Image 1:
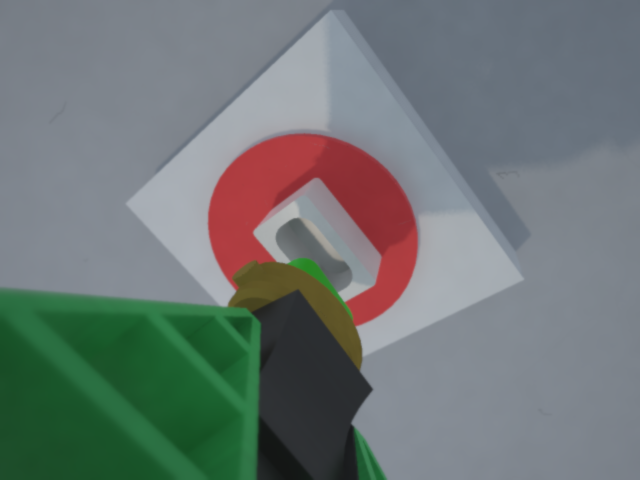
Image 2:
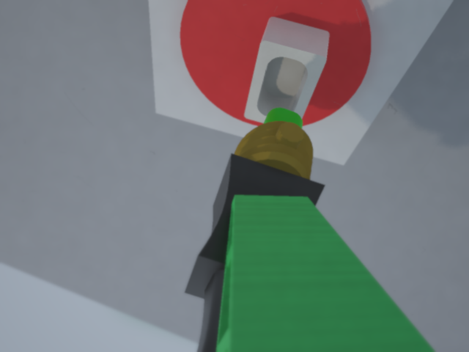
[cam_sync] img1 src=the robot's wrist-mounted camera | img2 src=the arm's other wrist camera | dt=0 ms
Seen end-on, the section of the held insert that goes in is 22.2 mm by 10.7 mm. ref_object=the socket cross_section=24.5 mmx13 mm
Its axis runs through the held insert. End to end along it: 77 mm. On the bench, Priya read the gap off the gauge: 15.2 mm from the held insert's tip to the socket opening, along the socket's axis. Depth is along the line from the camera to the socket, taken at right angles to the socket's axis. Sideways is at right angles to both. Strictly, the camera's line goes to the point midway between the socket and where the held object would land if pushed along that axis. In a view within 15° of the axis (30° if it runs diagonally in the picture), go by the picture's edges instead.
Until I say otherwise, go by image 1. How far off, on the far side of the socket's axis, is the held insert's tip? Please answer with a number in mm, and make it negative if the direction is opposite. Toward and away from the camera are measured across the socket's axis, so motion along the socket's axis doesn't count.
0.0

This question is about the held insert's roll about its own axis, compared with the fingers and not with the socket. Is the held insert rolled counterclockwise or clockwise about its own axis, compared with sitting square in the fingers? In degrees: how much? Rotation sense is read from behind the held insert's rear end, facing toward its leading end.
clockwise, 5 degrees

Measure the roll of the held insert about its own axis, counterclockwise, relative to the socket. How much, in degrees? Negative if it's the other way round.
-5

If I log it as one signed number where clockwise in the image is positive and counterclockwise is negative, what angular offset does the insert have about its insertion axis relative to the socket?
5°
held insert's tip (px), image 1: [317, 295]
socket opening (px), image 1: [314, 257]
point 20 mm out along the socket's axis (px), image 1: [293, 297]
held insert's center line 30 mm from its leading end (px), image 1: [279, 383]
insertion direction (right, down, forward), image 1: [0.23, -0.44, 0.87]
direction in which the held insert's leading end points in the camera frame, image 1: [0.23, -0.44, 0.87]
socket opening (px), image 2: [280, 91]
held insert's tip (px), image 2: [277, 134]
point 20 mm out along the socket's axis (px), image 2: [270, 133]
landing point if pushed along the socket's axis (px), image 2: [284, 102]
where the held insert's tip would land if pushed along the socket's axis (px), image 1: [330, 265]

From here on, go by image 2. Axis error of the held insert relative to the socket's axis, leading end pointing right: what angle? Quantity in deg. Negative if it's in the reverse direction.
0
